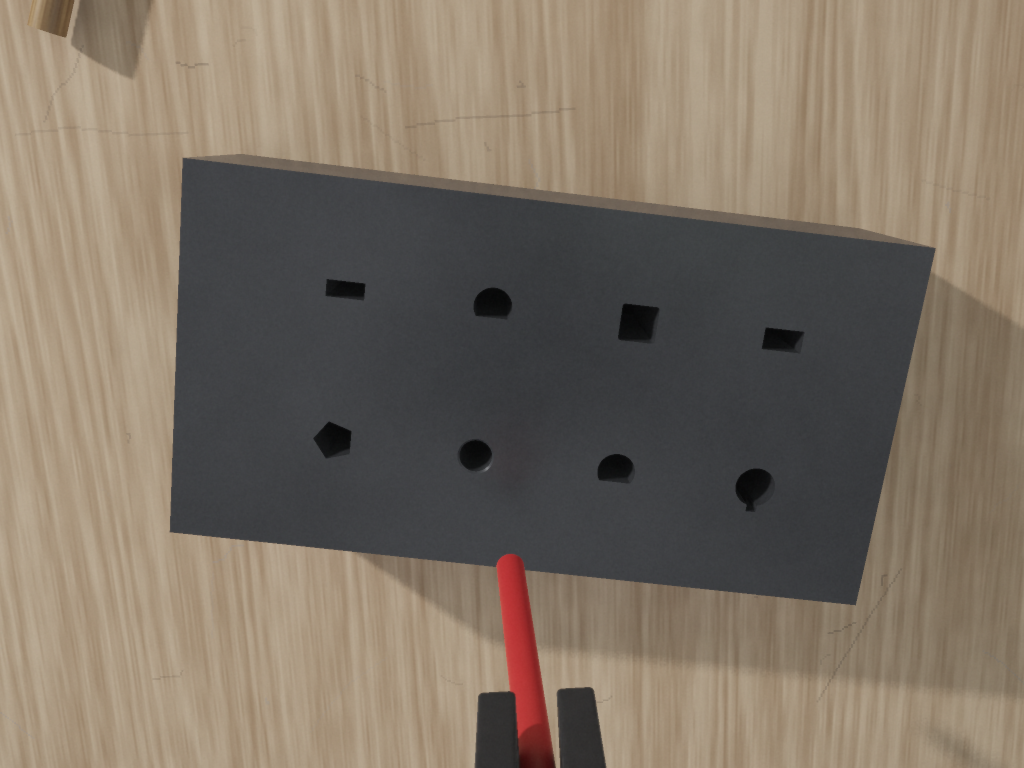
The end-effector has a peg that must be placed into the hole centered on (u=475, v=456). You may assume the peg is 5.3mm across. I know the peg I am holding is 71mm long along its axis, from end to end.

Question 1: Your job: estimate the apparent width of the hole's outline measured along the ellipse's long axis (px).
33 px

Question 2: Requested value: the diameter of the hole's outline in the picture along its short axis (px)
31 px

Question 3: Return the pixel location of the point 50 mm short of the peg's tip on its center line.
[533, 743]

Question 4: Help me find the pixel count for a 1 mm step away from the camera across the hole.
4.4

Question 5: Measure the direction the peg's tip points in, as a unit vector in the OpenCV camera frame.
[-0.07, -0.34, 0.94]

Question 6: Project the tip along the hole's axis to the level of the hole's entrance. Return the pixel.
[509, 520]

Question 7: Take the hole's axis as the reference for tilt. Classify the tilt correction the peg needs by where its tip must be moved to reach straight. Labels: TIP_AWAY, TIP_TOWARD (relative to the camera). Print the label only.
TIP_AWAY

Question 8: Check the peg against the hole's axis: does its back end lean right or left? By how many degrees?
Right, 4 degrees

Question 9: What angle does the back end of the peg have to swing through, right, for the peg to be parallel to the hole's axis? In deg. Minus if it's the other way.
-4

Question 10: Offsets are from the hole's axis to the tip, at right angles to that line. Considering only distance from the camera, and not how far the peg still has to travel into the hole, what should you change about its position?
Move it closer to the camera

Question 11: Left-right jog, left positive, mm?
7.8 mm

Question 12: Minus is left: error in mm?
7.8 mm

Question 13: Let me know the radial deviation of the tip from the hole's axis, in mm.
16.4 mm
